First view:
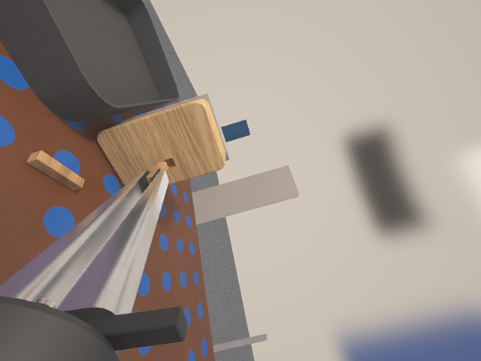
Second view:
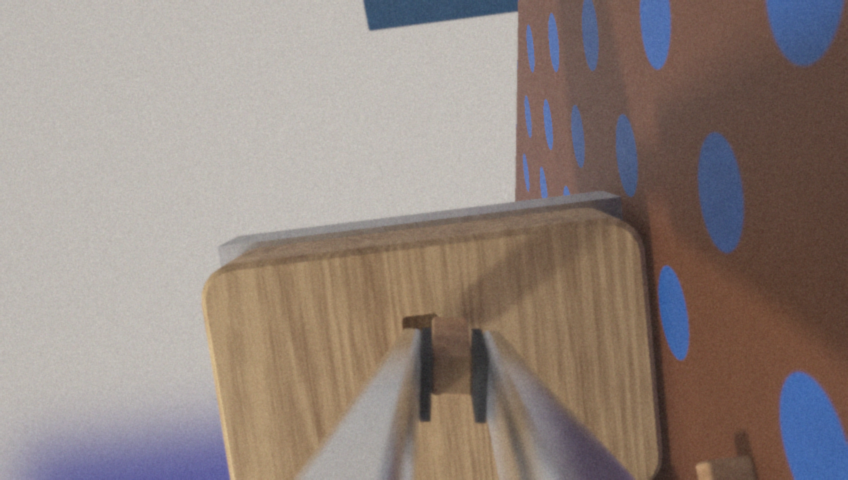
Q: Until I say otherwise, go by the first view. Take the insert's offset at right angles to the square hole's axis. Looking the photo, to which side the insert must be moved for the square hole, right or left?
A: Right

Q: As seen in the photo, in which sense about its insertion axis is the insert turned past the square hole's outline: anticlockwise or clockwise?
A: clockwise

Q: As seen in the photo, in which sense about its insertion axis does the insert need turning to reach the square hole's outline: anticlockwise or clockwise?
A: anticlockwise

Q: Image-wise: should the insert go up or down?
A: Up
